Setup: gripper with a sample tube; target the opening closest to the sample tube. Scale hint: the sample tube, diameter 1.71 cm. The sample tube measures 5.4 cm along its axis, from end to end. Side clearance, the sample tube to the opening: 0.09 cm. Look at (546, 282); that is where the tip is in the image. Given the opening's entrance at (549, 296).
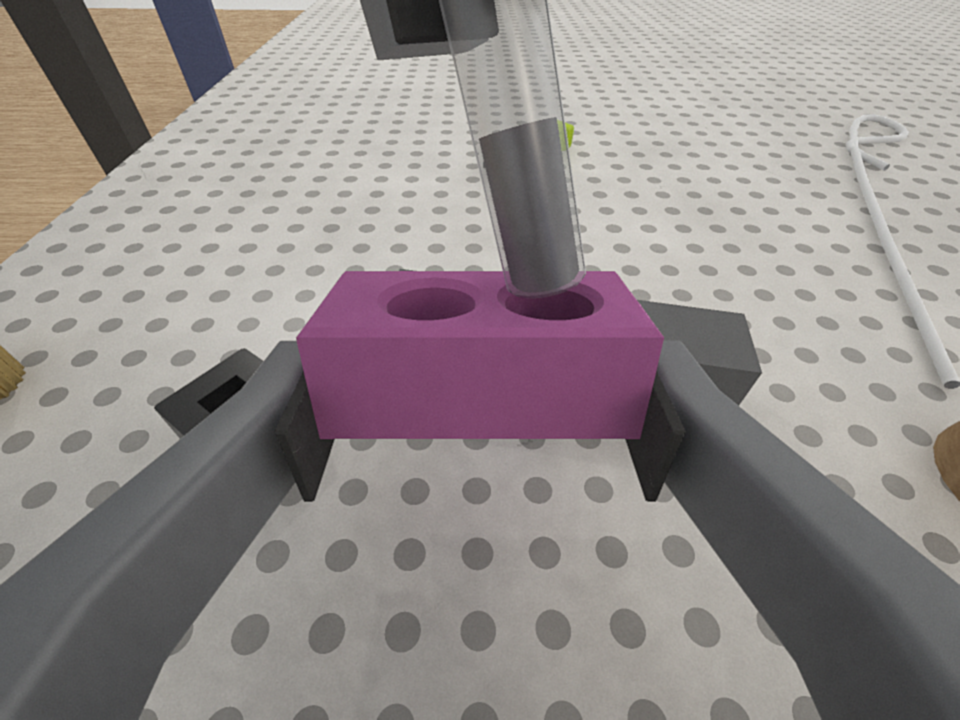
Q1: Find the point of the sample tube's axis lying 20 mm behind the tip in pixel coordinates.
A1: (528, 187)
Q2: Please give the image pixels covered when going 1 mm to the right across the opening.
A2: 4.8
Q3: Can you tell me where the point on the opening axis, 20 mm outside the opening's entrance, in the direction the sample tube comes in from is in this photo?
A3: (558, 198)
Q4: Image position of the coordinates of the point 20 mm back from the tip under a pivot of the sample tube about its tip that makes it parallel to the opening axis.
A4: (554, 184)
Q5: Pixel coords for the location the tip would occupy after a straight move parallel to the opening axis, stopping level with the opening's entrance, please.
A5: (545, 291)
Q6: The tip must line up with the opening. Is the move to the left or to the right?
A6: Right
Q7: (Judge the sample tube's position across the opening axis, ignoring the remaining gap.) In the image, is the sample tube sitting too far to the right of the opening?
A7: No
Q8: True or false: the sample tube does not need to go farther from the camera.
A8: True
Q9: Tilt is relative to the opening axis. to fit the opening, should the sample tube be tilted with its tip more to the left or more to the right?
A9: left
